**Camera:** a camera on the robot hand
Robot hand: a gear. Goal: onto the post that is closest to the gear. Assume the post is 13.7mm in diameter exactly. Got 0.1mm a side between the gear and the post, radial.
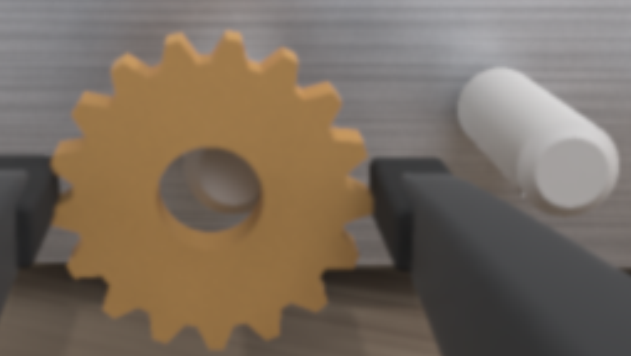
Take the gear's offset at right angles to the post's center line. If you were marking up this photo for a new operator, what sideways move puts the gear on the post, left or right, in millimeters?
Right, 3 mm
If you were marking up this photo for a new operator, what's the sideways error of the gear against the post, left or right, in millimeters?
Left, 3 mm
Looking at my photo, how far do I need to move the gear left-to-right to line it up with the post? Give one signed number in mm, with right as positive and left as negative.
+3 mm
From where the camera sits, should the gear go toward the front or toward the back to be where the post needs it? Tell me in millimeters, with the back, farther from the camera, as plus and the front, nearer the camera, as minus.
-2 mm
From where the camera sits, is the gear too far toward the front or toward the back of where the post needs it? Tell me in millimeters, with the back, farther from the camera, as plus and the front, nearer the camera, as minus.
+2 mm
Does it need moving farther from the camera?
No.
